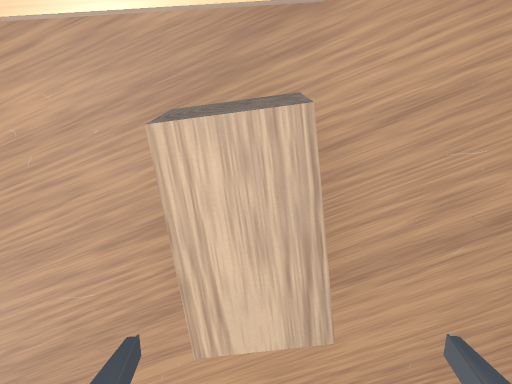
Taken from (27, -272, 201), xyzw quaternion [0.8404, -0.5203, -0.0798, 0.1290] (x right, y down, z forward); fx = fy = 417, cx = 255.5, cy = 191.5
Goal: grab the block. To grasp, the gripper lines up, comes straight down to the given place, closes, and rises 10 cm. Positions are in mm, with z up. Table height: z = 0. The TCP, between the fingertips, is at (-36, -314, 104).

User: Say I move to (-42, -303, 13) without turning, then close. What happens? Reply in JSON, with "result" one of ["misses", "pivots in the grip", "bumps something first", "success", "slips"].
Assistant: {"result": "success"}

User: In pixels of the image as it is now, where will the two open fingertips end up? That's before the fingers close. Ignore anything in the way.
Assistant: (164, 224) and (337, 224)

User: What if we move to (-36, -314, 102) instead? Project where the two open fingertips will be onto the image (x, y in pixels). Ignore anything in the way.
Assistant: (142, 339) and (441, 339)

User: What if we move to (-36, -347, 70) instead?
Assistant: (249, 318) and (480, 318)

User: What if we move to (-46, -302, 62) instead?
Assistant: (129, 281) and (352, 280)

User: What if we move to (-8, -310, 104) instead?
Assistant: (167, 256) and (494, 256)

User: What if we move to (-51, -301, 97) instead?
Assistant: (86, 354) and (369, 354)
